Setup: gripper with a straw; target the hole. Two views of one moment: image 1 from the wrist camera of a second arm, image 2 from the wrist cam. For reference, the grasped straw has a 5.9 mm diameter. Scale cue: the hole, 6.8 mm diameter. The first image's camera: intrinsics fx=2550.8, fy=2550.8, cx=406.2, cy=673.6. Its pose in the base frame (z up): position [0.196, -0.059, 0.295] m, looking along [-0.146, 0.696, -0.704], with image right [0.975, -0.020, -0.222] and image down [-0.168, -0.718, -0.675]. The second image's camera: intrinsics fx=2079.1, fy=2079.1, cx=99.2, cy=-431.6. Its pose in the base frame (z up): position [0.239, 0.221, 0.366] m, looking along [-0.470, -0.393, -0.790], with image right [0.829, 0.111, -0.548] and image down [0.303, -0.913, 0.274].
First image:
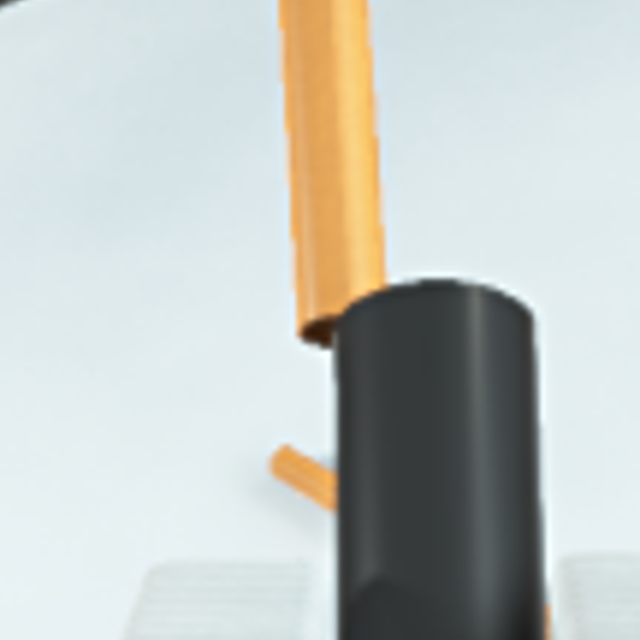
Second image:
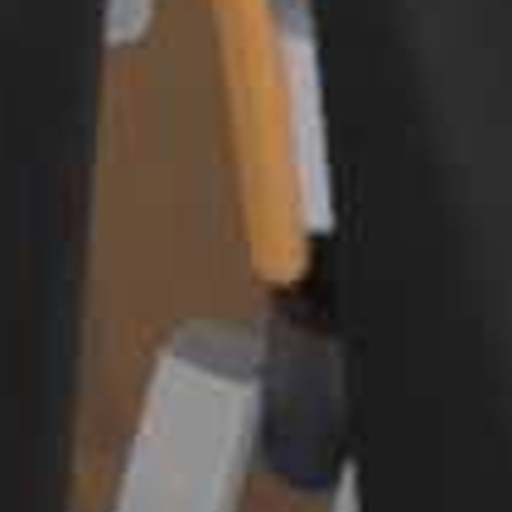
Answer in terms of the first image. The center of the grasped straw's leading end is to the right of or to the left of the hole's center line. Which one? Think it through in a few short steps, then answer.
Tip at (343, 331), hole at (435, 332)
Gap along the axis ≈ 0.6 mm
Pushed straight in, it lands at (343, 339)
Its miss has a component of 91.3 px to the left
Scale that way ≈ 16.06 px/mm
Offset = 91.3 / 16.06 = 5.7 mm
So: left
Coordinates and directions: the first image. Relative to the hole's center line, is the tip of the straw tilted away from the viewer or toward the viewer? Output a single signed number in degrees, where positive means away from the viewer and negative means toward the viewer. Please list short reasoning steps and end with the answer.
Tip at (343, 331)
20 mm back along its center line: (326, 44)
If it were straight, that would be at (342, 64)
The difference has a component of 23.0 px toward the viewer
At about 9.33 px/mm, that's 23.0 / 9.33 = 2.5 mm
Its back end leans asin(2.5 / 20) = 7° that way, so its tip points away from the viewer
So: 7
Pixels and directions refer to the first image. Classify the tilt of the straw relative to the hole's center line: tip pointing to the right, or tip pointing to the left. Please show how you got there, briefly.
Tip at (343, 331)
20 mm back along its center line: (326, 44)
If it were straight, that would be at (342, 64)
The difference has a component of 15.1 px to the left
At about 15.39 px/mm, that's 15.1 / 15.39 = 1.0 mm
Its back end leans asin(1.0 / 20) = 3° that way, so its tip points to the right
So: right
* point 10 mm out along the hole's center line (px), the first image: (432, 195)
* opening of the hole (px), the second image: (328, 282)
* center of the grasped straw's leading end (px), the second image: (280, 256)
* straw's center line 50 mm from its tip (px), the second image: (253, 32)
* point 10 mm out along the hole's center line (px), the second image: (333, 235)
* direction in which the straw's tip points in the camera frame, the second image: [0.11, 0.65, 0.75]
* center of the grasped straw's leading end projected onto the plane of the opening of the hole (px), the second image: (280, 258)
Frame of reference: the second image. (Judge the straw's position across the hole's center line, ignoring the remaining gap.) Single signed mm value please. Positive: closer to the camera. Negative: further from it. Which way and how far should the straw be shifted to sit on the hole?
2.0
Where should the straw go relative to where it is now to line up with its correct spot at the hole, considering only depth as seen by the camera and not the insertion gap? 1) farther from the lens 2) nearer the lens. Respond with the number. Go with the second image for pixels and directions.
2
